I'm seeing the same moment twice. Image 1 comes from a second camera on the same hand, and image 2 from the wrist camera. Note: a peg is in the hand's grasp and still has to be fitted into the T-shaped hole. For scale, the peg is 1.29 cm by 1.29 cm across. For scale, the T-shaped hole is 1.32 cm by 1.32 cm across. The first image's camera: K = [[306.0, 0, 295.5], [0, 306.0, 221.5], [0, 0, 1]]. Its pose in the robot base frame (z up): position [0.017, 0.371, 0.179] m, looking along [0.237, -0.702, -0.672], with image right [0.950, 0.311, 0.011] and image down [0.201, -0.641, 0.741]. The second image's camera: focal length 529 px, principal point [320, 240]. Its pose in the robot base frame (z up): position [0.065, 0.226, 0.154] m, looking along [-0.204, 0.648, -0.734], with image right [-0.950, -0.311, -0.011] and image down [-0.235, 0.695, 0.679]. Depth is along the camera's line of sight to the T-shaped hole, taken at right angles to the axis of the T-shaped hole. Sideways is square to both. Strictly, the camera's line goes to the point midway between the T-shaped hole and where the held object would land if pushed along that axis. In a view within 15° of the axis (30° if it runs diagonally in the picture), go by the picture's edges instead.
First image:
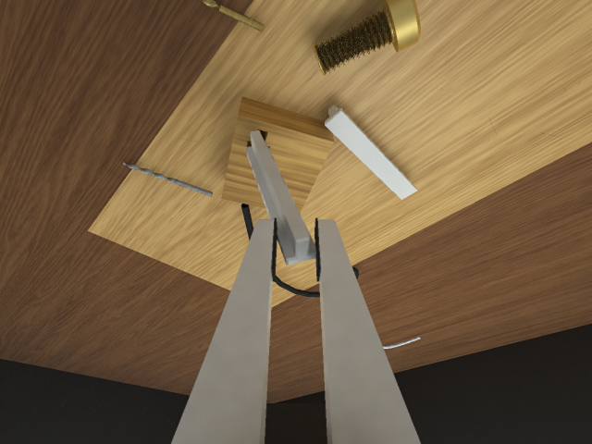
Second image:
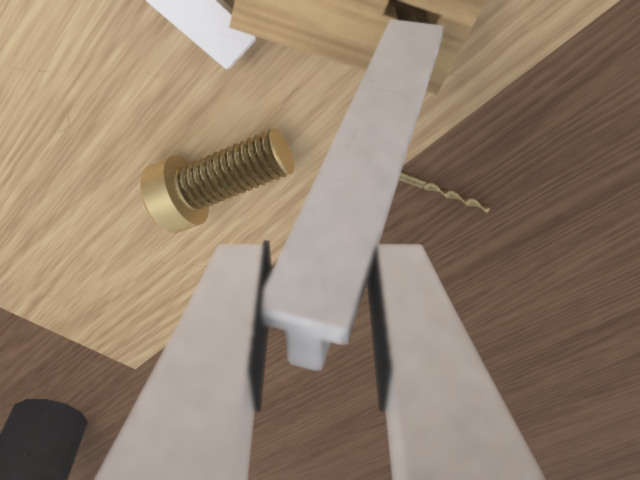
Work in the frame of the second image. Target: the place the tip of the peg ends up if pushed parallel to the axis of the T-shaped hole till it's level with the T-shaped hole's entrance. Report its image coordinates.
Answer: [412, 41]
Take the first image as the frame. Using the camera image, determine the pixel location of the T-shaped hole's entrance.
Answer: [260, 140]
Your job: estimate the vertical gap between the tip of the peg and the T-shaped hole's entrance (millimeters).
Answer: 3.2
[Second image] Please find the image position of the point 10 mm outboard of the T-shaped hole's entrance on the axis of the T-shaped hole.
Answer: [408, 49]
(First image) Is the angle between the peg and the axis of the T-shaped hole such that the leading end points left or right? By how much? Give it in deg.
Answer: 15 degrees left
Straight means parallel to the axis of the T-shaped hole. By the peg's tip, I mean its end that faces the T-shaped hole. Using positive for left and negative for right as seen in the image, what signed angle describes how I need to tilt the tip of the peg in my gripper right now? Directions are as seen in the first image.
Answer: -15°
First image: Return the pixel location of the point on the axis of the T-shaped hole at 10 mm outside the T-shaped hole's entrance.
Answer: [258, 150]
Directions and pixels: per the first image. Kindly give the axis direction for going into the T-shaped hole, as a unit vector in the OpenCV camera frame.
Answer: [-0.01, -0.74, 0.67]
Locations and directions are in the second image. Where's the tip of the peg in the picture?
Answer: [414, 46]
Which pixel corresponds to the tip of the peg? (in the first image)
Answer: [255, 140]
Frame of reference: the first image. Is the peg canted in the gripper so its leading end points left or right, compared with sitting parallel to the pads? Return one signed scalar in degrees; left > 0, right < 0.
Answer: 17
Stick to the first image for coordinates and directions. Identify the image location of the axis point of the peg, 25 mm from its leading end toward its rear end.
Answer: [264, 163]
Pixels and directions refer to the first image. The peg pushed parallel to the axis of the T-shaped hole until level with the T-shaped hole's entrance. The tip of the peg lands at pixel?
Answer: [255, 137]
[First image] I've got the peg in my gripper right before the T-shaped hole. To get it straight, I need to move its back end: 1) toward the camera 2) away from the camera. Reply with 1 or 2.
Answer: 2
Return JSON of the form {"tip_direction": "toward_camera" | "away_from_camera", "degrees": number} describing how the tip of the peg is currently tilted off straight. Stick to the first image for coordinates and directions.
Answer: {"tip_direction": "away_from_camera", "degrees": 8}
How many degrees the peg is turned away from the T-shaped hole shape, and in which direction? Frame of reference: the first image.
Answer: 18° counterclockwise
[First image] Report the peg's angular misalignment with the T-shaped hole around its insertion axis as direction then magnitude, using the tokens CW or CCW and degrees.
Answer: CCW 18
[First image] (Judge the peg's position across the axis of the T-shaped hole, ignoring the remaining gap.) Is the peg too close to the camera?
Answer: Yes.
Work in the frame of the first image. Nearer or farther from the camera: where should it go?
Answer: farther
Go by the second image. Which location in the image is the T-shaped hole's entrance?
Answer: [404, 33]
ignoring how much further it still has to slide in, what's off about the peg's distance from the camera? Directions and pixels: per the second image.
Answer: it's too far
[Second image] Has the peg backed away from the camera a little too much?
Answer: Yes
